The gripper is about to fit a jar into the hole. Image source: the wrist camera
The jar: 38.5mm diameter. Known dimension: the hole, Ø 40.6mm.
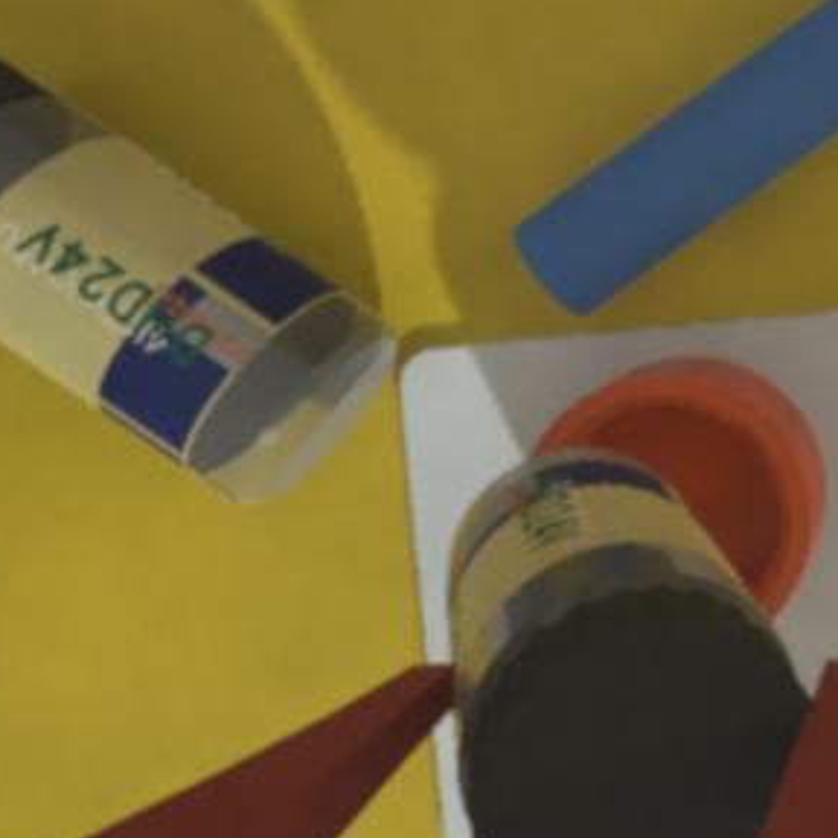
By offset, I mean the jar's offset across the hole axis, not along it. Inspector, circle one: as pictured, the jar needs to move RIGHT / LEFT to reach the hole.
Right
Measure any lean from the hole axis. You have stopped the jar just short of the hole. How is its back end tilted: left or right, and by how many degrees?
Right, 22.2°
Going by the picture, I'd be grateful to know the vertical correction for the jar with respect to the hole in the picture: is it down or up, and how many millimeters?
Up, 2 mm
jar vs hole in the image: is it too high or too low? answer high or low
low
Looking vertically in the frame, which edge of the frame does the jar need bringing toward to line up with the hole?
The top edge
